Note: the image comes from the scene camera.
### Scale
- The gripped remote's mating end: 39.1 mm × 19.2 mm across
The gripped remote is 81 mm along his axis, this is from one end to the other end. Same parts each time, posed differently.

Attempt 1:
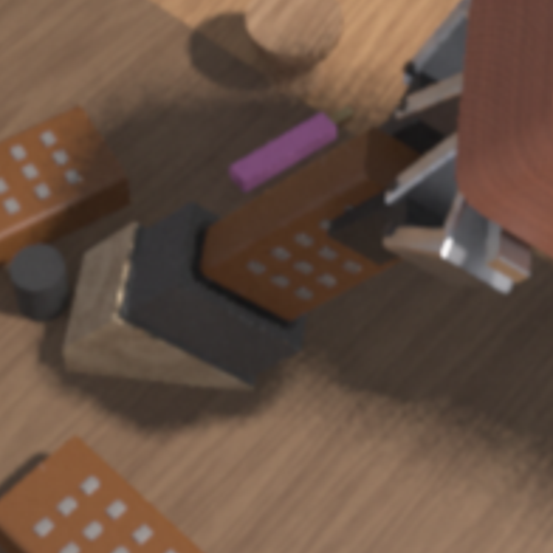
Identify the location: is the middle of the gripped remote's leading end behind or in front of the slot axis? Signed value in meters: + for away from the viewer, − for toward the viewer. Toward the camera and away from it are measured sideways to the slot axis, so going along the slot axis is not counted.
0.0000
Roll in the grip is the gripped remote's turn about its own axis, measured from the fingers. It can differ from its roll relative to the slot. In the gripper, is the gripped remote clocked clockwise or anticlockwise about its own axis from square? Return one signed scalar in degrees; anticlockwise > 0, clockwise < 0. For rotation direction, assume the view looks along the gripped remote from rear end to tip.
0
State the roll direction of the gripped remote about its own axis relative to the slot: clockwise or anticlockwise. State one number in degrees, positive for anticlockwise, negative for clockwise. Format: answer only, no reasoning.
0
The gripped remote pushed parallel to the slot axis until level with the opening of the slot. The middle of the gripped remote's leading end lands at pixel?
(247, 275)
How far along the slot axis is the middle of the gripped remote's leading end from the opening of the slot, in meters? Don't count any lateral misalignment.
0.0022 m

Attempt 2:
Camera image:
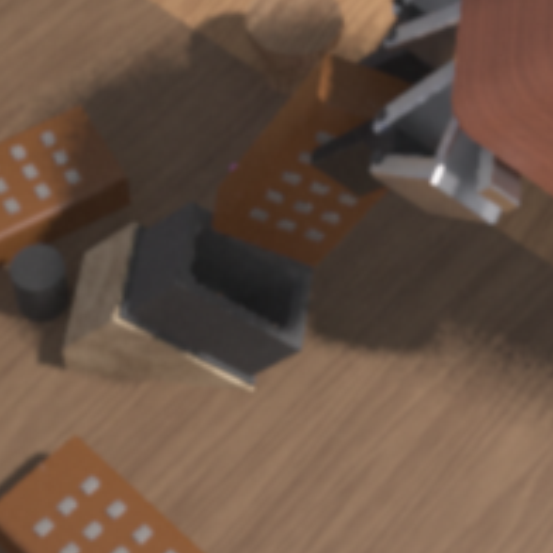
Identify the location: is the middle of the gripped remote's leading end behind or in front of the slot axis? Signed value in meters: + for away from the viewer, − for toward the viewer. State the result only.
+0.0105
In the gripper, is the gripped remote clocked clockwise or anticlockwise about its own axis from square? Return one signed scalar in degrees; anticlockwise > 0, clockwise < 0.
0
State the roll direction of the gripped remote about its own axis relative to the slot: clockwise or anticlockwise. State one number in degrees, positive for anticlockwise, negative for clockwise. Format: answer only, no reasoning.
0
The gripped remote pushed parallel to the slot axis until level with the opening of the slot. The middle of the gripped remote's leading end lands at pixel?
(250, 235)
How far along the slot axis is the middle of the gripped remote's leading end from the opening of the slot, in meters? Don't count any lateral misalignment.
0.0099 m

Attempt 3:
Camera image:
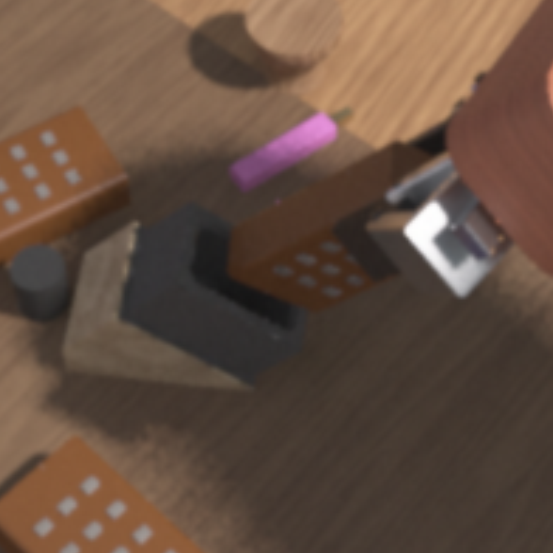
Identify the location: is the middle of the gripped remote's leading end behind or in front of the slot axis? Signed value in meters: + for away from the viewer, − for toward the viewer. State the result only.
+0.0079
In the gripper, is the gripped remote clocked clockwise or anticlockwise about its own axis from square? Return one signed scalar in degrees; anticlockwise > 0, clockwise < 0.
+30
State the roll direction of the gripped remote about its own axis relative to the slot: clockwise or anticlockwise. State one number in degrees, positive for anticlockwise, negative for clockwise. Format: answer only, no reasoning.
+6
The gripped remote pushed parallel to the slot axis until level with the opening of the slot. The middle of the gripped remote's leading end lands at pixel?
(266, 275)
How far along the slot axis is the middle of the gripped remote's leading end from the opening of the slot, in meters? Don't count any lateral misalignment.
0.0054 m

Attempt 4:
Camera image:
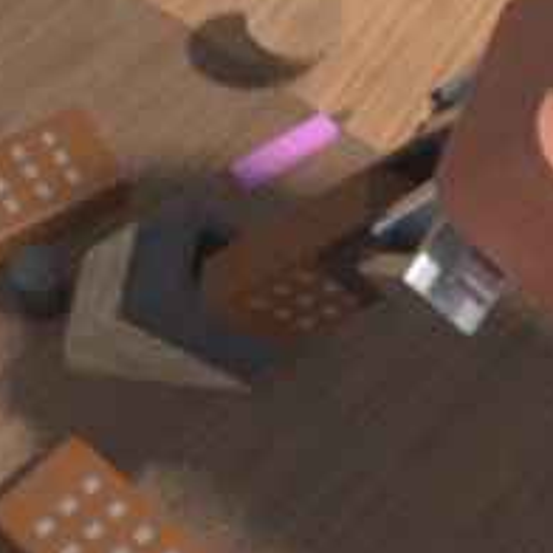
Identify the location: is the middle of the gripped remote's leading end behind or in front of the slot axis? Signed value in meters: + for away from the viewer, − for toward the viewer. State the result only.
-0.0107
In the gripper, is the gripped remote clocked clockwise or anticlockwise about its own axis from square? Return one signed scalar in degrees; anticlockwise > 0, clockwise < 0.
+20
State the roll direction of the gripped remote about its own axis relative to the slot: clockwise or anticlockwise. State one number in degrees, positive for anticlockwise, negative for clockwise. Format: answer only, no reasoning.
+6
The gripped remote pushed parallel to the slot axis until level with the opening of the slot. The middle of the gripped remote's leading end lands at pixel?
(239, 309)
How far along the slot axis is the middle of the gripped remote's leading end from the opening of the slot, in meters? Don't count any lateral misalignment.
0.0057 m

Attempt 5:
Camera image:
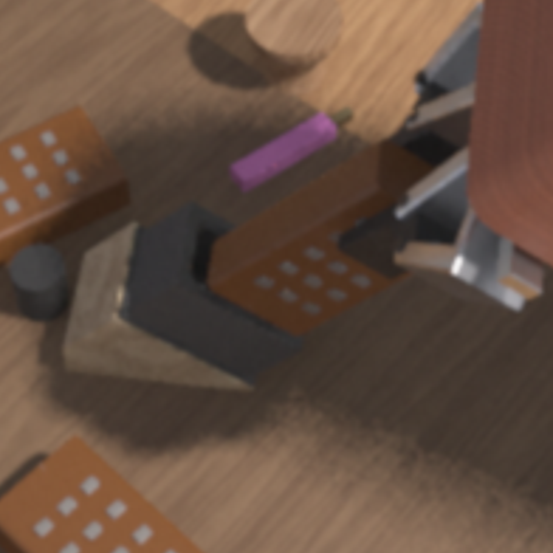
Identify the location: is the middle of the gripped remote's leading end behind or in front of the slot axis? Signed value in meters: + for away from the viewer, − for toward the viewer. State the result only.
-0.0064
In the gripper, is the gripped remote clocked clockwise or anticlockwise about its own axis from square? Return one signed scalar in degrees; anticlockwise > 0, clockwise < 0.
0
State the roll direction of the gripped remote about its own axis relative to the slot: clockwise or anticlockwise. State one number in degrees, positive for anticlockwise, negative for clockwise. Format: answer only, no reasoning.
0
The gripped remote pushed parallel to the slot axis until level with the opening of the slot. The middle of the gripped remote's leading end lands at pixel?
(243, 296)
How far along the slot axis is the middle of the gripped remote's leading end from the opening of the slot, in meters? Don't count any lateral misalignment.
0.0078 m

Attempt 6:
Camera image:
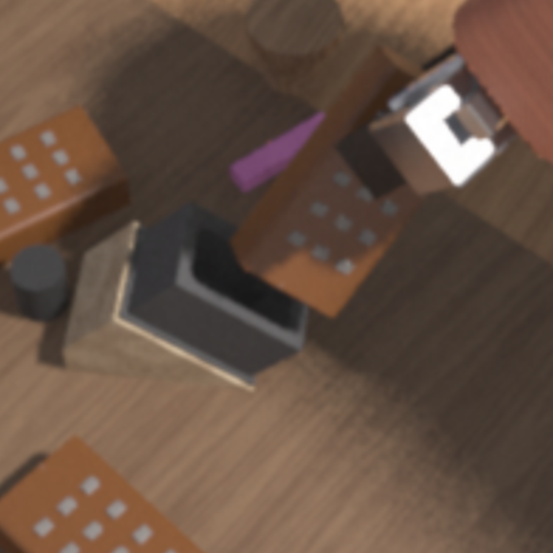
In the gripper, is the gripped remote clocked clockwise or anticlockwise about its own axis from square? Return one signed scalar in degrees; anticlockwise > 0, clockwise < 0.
+32
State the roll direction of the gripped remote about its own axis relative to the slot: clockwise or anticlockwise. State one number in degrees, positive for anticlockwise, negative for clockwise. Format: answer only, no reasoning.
-2
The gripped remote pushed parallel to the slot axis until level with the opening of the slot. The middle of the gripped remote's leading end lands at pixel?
(254, 294)
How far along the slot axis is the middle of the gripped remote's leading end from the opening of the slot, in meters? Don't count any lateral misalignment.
0.0144 m

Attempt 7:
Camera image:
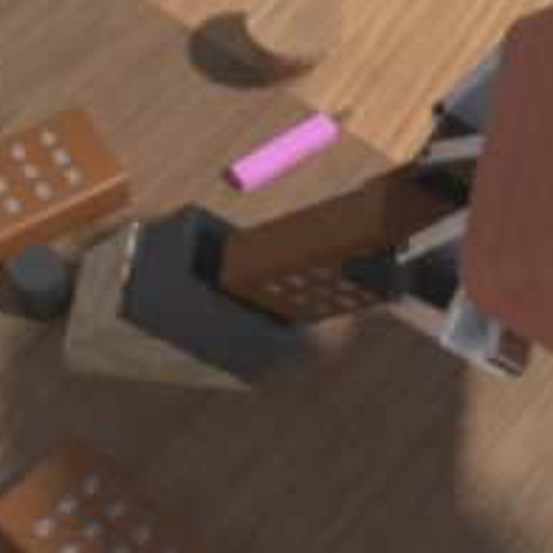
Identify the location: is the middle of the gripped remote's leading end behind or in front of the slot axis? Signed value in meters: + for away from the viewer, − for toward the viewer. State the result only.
-0.0040
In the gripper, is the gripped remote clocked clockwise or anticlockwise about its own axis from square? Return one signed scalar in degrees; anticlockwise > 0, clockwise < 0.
+4
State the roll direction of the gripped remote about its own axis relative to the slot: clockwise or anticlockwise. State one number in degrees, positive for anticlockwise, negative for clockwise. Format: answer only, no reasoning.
+5
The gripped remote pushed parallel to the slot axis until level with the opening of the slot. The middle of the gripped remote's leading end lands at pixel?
(247, 293)
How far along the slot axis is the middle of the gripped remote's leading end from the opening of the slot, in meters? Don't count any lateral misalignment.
0.0129 m

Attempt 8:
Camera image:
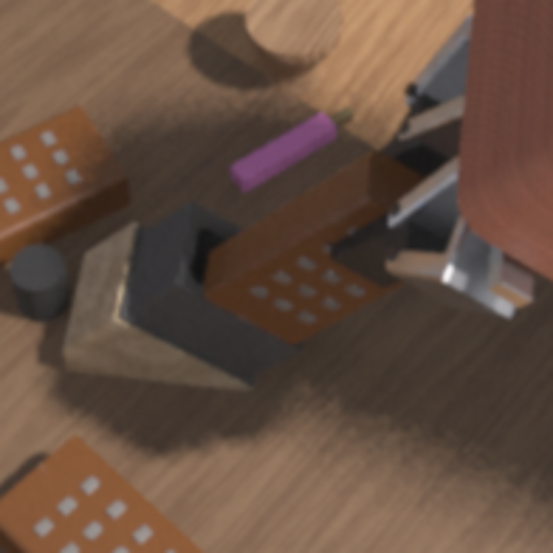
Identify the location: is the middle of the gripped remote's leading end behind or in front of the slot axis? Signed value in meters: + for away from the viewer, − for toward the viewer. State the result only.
-0.0037
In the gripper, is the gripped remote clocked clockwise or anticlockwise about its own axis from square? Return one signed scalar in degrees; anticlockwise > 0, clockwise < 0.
0
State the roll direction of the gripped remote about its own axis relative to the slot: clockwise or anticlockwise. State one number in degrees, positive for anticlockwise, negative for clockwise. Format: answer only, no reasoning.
0
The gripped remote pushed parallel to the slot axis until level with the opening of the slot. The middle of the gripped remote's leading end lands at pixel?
(251, 299)
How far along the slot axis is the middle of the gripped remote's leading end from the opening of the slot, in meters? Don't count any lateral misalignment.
0.0014 m
